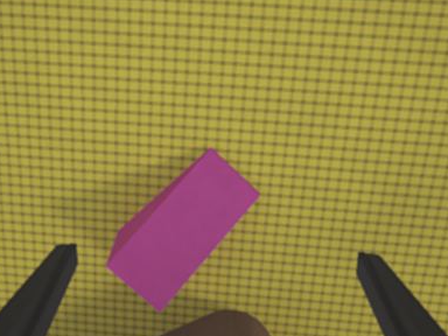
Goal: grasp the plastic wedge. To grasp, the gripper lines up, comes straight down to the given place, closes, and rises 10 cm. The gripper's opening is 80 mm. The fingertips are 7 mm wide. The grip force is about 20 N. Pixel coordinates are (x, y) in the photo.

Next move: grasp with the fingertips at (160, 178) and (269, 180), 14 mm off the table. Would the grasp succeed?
No
